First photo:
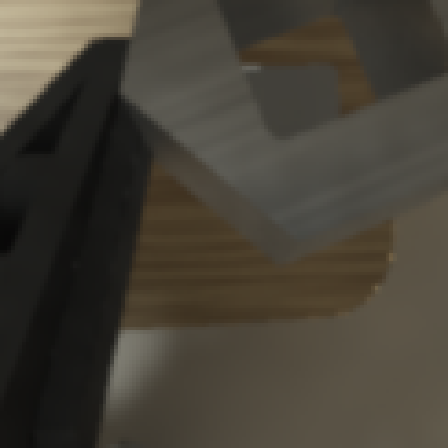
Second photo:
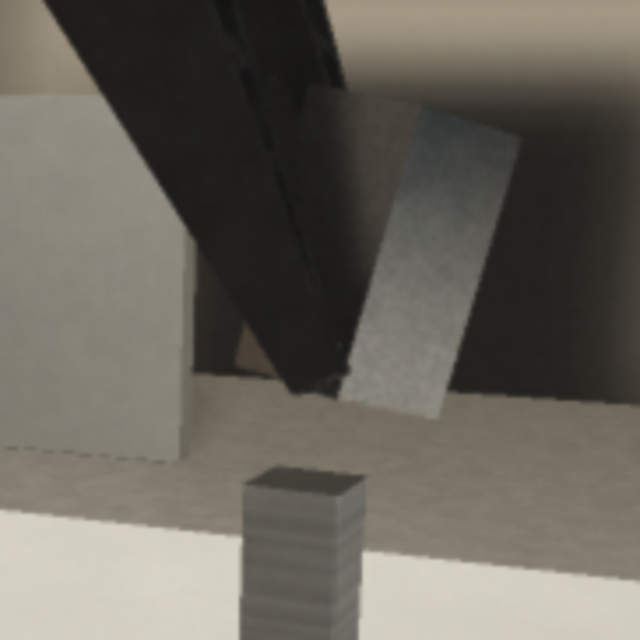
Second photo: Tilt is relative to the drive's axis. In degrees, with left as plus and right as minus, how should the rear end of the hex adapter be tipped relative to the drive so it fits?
+13°
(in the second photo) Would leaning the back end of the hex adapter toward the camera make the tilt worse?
No
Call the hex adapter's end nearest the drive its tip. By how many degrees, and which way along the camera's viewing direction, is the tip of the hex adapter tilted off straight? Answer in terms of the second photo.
2° toward the camera
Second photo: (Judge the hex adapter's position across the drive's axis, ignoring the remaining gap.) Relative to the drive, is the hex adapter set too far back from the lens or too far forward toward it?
Too far forward toward the lens, 0.9 mm.
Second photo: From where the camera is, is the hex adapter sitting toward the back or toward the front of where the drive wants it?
front
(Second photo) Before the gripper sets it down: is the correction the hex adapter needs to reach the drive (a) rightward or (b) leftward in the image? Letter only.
b
